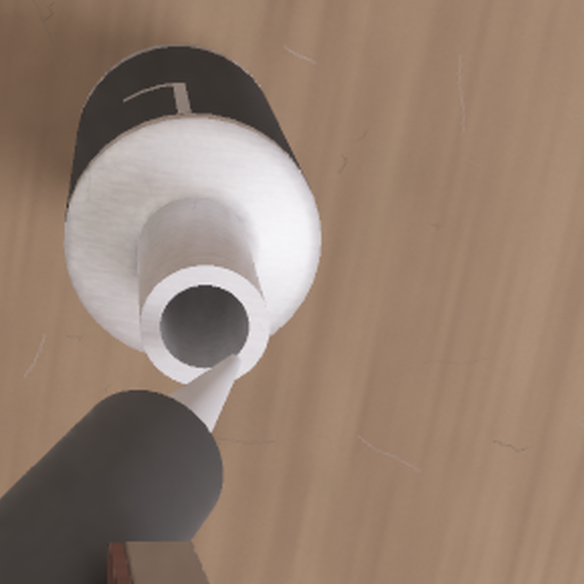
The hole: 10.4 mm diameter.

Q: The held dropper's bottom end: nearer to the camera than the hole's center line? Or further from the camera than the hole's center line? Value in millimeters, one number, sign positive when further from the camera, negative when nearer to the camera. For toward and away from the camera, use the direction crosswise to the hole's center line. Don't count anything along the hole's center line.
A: 4.0

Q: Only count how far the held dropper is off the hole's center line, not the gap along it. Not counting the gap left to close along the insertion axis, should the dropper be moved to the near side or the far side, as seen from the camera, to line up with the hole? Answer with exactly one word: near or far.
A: near

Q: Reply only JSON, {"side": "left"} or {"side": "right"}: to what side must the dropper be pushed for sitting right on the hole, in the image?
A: {"side": "left"}

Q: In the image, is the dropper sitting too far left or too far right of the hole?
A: Right

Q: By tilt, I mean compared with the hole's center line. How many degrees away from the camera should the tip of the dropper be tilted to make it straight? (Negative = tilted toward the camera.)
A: -5°

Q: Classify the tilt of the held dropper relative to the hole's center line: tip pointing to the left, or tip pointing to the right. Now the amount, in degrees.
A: Right, 20 degrees
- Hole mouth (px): [204, 326]
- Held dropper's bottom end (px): [234, 361]
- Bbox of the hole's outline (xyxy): [159, 284, 249, 368]
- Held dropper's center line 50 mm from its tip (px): [70, 553]
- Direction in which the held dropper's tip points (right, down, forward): [0.44, -0.23, 0.87]
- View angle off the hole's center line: 20 degrees
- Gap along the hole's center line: 2.2 mm
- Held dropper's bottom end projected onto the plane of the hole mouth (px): [232, 354]
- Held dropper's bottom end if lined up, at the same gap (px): [205, 333]
